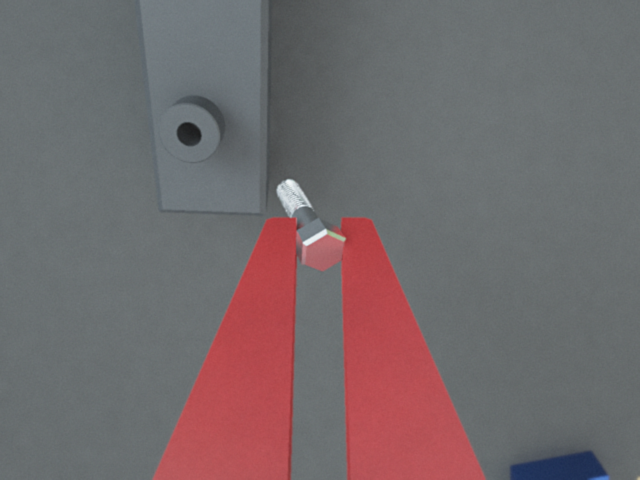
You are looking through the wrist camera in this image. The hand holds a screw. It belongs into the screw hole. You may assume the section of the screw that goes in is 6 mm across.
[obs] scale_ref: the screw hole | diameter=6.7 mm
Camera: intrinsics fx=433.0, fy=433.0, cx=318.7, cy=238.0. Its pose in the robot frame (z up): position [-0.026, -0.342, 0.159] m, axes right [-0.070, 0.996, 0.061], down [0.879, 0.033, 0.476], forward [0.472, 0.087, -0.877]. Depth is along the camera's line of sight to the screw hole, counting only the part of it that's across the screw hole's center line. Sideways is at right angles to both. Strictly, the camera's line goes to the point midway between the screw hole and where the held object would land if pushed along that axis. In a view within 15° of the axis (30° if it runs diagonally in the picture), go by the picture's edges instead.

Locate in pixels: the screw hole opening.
(189, 134)

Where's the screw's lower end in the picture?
(287, 189)

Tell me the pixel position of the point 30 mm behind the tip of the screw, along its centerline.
(323, 250)

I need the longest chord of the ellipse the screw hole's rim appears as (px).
27 px

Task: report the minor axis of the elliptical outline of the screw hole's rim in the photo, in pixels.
23 px

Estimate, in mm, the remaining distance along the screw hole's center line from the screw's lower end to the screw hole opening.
9 mm

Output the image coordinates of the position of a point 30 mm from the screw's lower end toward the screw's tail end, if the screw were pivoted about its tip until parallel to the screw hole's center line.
(287, 245)

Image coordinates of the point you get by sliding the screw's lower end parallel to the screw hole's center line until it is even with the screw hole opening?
(287, 177)

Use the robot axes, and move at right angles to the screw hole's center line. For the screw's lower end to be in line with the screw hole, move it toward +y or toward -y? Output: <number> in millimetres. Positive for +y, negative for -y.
-27

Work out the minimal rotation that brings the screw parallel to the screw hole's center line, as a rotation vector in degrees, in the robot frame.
[15, -3, 0]

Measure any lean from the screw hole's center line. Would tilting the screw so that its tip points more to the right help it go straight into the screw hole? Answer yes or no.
yes

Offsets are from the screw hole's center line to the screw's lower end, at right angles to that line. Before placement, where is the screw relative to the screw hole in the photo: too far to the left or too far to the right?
It's too far to the right.

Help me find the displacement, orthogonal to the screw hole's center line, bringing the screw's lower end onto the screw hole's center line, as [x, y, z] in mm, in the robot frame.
[-10.9, -26.7, 0.0]

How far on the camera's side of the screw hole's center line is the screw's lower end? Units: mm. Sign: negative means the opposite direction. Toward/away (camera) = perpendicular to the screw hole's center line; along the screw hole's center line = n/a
-2

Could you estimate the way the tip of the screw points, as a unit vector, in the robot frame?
[-0.06, -0.25, -0.97]
